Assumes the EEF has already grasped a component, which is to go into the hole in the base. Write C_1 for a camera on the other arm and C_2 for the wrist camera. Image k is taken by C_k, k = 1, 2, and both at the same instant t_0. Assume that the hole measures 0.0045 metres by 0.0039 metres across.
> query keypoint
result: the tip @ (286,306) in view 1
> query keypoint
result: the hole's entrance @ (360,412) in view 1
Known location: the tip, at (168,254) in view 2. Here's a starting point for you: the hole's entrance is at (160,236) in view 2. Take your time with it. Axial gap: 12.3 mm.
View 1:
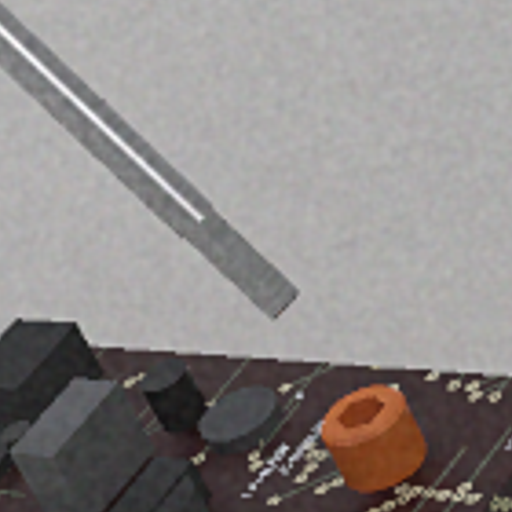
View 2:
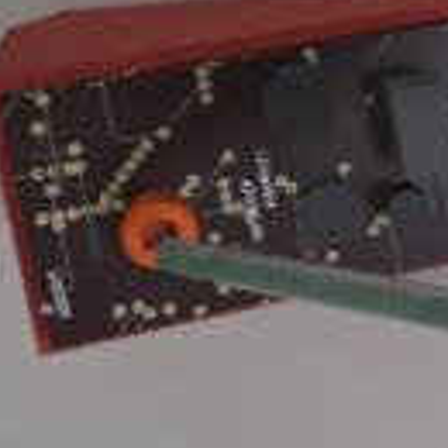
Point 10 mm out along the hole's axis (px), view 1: (315,319)
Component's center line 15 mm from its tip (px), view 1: (152,179)
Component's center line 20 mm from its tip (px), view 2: (283,277)
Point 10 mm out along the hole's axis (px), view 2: (160,261)
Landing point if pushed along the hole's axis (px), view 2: (168,223)
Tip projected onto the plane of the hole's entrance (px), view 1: (343,420)

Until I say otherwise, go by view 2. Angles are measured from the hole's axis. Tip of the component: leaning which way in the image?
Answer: Left

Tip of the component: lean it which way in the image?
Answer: Right

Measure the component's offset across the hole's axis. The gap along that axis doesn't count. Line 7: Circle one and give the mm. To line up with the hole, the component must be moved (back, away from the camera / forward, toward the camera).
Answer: Back, away from the camera, 1 mm

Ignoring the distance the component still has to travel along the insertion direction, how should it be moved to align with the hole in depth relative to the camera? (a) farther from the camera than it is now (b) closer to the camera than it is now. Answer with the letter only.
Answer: a

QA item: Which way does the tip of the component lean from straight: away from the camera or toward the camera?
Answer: The tip leans 6.6° away from the camera.
